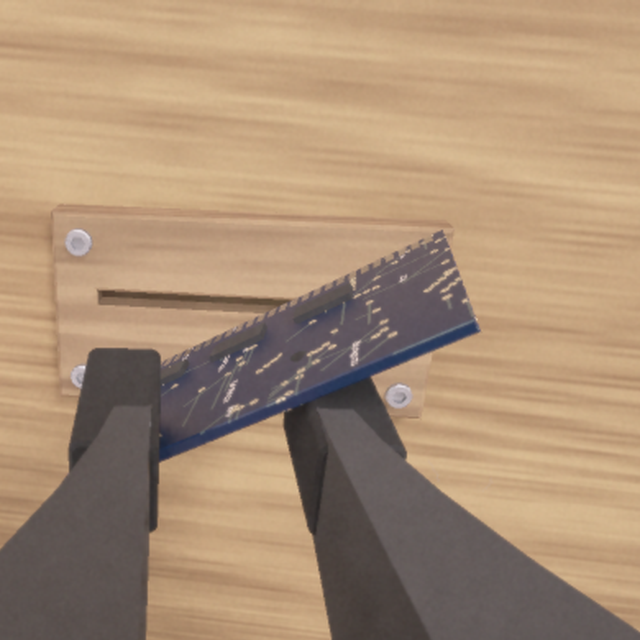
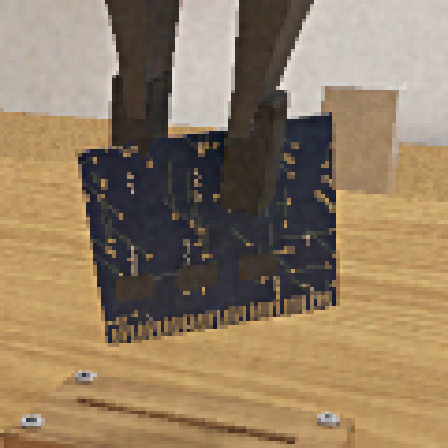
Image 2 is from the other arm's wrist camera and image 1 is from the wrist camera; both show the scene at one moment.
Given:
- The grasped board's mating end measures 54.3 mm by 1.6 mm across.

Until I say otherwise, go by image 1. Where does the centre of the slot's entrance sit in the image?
(237, 305)
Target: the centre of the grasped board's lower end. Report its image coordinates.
(282, 309)
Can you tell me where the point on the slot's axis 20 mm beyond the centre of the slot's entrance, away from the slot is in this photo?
(234, 342)
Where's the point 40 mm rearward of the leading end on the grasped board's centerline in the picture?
(243, 415)
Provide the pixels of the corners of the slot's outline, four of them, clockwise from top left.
(96, 290), (383, 305), (381, 320), (96, 305)
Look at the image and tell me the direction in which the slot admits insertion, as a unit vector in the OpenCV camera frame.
[0.10, -0.42, 0.90]
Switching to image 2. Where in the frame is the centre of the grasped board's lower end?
(223, 325)
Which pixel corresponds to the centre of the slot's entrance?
(180, 418)
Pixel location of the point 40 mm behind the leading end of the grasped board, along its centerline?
(206, 142)
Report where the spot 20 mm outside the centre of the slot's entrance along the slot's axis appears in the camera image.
(181, 340)
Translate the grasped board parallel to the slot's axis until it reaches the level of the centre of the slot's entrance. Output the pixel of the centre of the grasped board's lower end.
(219, 412)
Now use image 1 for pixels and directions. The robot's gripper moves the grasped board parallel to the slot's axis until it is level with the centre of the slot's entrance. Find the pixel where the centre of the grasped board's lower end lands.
(279, 272)
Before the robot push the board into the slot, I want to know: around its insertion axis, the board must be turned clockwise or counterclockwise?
Clockwise
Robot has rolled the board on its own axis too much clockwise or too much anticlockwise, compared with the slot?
anticlockwise
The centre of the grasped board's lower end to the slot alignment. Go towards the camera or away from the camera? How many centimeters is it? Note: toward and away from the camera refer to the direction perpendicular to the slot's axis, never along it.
away, 0.65 cm
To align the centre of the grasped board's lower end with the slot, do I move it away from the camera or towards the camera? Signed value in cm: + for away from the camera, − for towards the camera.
0.65
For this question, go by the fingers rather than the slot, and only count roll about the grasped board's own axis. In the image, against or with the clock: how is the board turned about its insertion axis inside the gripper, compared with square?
against the clock
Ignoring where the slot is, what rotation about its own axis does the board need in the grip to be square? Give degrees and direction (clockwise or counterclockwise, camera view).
31.6° clockwise
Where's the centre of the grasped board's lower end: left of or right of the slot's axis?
right
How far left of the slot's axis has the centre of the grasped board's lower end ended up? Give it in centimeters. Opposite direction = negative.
-0.79
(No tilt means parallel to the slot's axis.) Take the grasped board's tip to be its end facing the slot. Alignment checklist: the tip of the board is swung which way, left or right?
right
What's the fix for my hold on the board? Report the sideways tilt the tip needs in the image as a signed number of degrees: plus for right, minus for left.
-7.8°
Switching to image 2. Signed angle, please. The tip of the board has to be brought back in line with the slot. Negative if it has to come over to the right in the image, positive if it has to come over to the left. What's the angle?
7.4°
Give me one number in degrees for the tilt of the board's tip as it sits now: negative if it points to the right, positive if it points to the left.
-7.4°
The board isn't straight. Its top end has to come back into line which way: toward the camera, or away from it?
toward
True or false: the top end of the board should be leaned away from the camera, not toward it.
False
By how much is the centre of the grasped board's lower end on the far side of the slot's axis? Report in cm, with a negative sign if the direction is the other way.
0.41
